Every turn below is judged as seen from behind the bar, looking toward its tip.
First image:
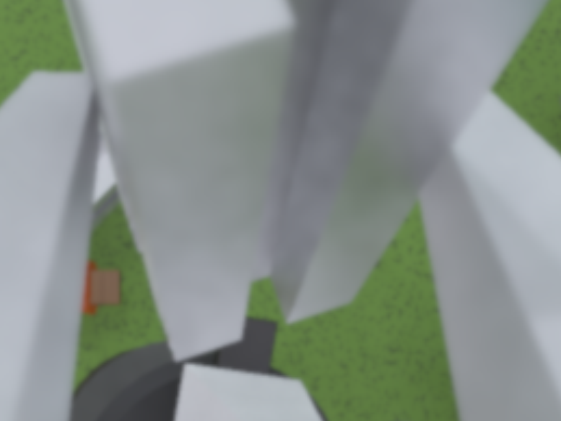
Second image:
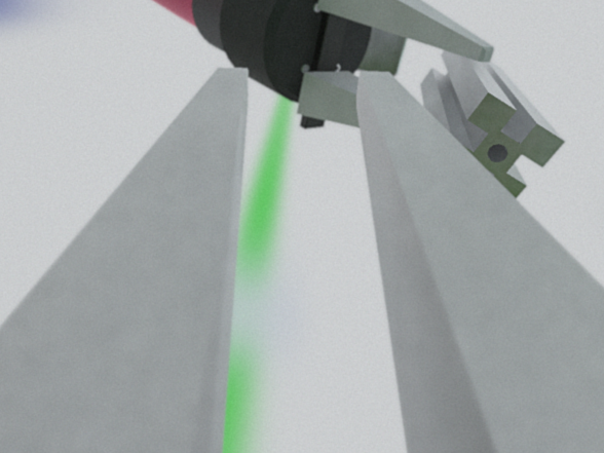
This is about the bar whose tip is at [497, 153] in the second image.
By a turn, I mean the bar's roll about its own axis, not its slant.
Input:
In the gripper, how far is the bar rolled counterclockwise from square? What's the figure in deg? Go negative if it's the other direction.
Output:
+19
